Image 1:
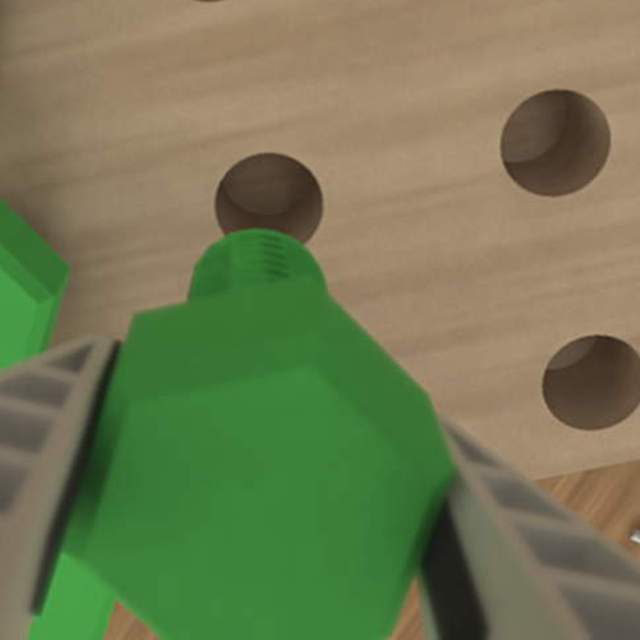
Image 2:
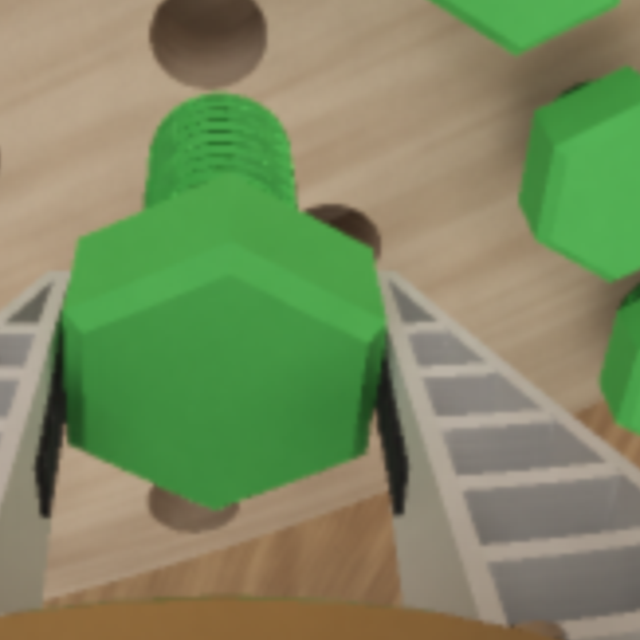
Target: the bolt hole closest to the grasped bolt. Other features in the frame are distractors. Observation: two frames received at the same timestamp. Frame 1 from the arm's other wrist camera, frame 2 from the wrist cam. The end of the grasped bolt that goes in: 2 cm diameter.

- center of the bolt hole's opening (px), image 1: (269, 205)
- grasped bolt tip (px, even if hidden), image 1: (258, 292)
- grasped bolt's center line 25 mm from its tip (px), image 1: (257, 375)
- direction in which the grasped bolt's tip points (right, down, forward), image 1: [0.00, -0.21, 0.98]
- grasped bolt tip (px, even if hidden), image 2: (220, 153)
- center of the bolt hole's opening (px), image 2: (208, 36)
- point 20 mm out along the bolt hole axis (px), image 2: (207, 85)
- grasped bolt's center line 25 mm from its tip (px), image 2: (221, 252)
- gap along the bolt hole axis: 42 mm
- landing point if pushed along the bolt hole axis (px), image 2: (220, 35)
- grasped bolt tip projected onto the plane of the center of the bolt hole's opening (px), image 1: (258, 204)

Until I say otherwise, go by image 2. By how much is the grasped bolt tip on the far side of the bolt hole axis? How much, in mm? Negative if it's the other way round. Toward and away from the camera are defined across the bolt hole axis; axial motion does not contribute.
0

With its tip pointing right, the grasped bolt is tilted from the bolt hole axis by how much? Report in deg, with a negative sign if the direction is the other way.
0
